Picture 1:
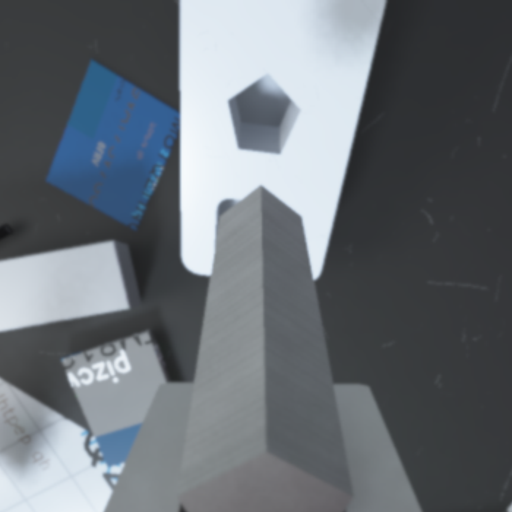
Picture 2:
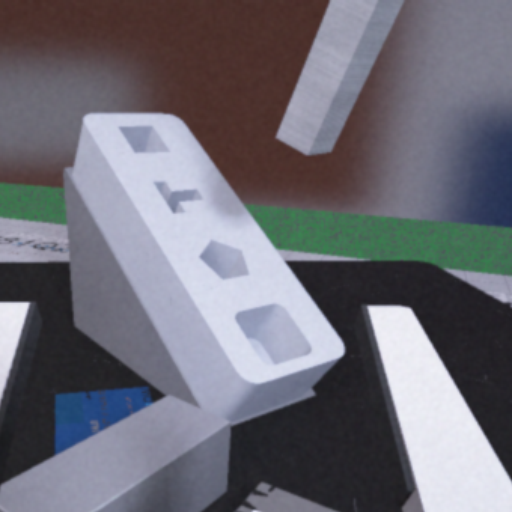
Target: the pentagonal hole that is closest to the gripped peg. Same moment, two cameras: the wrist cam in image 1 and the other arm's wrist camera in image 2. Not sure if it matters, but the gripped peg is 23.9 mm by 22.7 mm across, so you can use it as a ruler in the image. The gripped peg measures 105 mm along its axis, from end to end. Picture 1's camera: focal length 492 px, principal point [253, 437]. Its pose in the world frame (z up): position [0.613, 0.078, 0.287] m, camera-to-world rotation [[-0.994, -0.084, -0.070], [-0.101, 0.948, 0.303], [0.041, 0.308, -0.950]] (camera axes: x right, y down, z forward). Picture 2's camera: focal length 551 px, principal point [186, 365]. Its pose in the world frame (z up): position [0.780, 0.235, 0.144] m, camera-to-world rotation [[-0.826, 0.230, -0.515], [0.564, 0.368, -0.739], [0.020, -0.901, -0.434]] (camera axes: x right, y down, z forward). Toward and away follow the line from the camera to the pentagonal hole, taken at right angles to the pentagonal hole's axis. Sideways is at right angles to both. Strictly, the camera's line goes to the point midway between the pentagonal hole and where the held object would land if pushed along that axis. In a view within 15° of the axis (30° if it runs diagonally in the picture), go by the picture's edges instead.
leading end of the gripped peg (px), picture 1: [260, 230]
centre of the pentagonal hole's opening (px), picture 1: [262, 118]
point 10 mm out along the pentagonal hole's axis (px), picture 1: [262, 128]
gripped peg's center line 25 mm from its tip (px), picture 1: [261, 266]
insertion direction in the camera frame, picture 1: [0.02, -0.78, 0.63]
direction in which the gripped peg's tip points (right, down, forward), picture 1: [0.00, -0.69, 0.73]
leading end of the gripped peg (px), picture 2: [302, 140]
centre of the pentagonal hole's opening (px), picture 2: [224, 260]
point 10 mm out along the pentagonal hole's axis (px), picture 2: [232, 245]
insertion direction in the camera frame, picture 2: [-0.33, 0.55, 0.77]
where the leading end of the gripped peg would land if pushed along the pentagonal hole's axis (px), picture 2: [230, 266]
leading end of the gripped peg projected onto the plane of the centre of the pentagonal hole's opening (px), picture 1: [263, 133]

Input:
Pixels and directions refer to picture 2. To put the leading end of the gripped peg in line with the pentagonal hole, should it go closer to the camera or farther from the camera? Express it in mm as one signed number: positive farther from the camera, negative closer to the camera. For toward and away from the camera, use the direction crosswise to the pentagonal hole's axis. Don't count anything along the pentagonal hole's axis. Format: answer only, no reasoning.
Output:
2.5

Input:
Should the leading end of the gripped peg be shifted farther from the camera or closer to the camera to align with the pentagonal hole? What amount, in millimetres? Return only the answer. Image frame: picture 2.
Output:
2.5 mm farther

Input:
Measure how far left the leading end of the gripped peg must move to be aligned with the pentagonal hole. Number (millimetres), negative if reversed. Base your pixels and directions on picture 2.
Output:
4.3

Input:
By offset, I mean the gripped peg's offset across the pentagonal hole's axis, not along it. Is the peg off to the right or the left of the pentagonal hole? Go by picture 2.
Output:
It's off to the right.

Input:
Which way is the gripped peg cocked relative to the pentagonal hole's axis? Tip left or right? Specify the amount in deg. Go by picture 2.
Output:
6° right

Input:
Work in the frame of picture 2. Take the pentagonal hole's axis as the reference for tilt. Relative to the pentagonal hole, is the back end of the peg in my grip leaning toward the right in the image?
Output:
No

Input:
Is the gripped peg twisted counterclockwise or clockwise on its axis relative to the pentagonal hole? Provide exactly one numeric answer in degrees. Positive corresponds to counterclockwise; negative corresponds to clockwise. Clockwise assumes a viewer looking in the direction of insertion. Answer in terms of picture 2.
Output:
7

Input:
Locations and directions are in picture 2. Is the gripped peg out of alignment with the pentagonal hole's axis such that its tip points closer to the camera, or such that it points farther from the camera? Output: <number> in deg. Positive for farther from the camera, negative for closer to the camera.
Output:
-5

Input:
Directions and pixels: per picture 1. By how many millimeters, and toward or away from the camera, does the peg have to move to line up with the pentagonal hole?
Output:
5.0 mm toward the camera.

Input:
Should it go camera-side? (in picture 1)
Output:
Yes.
